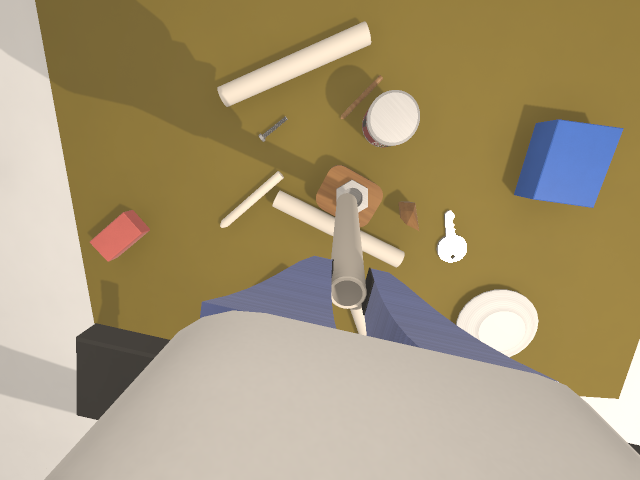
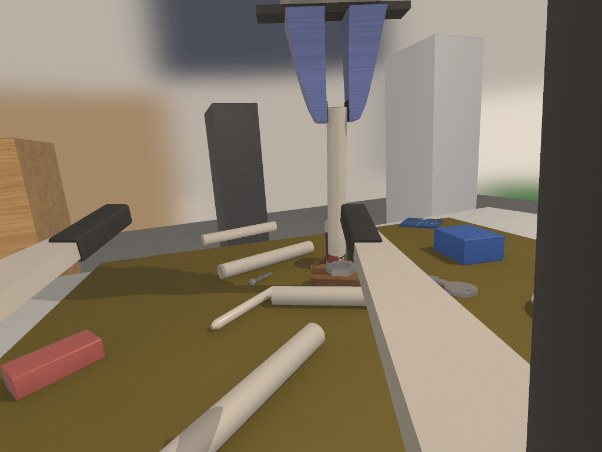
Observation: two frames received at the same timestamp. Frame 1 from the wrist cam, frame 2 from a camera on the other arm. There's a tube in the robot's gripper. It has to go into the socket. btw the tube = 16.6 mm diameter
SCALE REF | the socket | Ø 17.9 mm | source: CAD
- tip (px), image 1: (346, 203)
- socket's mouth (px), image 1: (352, 198)
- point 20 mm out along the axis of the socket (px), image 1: (353, 201)
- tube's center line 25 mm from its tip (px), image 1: (346, 213)
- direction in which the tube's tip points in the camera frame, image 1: [0.08, -0.41, 0.91]
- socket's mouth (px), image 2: (341, 265)
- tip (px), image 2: (336, 252)
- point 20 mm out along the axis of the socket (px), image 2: (340, 245)
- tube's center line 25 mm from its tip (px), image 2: (336, 227)
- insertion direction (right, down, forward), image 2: [0.06, 0.98, 0.21]
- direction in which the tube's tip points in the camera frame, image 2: [0.04, 0.93, 0.36]
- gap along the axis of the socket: 14 mm
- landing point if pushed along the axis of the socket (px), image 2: (337, 266)
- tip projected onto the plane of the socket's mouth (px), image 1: (346, 200)
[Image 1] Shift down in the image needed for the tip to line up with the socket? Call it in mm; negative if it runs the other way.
-2
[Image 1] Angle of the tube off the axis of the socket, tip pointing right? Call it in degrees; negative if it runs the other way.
1
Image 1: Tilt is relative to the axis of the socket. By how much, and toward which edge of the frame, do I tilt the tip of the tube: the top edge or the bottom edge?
9° toward the bottom edge
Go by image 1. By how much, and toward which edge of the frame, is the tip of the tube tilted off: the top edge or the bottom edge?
9° toward the top edge
